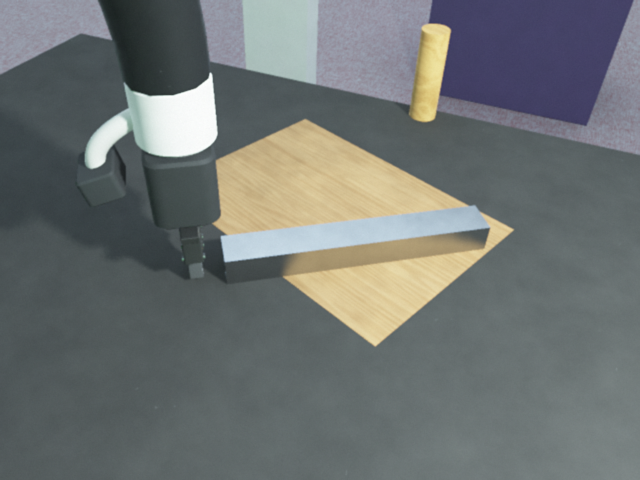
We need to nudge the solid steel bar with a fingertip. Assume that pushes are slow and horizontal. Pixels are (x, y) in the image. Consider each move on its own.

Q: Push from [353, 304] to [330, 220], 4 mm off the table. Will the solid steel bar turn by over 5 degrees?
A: Yes

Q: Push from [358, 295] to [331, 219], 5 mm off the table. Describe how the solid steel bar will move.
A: It slides, and turns clockwise by about 35° (seen from above).

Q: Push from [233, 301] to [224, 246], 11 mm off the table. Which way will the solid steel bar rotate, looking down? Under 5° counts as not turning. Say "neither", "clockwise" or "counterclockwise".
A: clockwise

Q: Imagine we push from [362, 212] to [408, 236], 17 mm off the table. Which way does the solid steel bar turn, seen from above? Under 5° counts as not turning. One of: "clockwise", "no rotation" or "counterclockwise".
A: clockwise

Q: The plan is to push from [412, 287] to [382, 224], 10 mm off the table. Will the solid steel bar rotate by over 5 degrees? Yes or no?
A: Yes

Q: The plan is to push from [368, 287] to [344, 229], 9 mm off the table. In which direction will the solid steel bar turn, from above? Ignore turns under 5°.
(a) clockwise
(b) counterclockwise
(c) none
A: a

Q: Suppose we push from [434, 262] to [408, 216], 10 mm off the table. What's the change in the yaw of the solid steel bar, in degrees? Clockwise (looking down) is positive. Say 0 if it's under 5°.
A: -26

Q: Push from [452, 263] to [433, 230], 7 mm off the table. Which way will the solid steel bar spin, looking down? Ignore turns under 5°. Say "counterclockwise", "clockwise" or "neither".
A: counterclockwise
